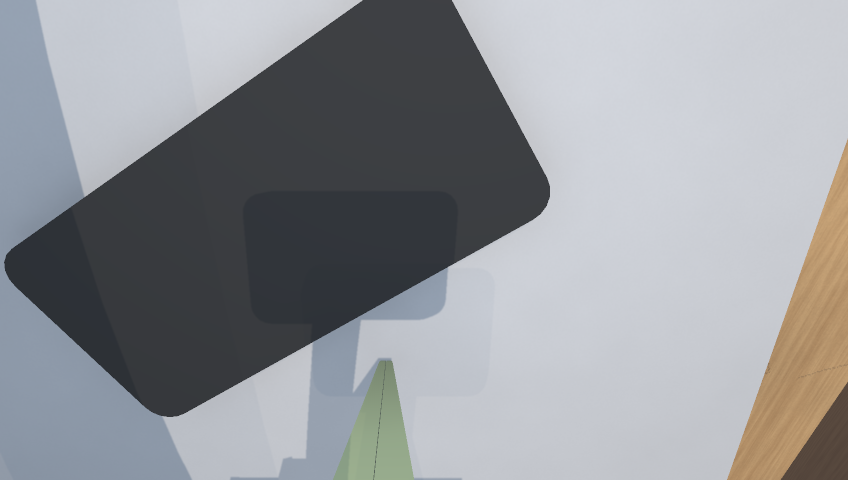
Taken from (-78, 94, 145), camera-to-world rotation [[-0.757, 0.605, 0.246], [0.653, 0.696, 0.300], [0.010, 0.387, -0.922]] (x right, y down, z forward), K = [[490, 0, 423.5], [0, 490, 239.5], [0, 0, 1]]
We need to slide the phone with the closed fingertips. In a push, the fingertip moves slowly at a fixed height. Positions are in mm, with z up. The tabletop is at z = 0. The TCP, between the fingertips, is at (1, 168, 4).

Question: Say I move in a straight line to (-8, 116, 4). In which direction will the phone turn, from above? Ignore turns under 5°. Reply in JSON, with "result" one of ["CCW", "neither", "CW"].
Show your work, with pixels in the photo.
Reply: The push goes from (386, 368) to (294, 249).
In the photo, it goes mostly up.
The center of mass is at (274, 228).
The push's line passes through the center of mass.
Pushing up, through the center of mass, slides it with almost no turn.
Answer: {"result": "neither"}

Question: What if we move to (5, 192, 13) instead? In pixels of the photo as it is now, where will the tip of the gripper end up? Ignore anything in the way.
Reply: (420, 431)

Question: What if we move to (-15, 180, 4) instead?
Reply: (441, 362)

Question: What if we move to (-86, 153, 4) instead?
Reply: (567, 177)
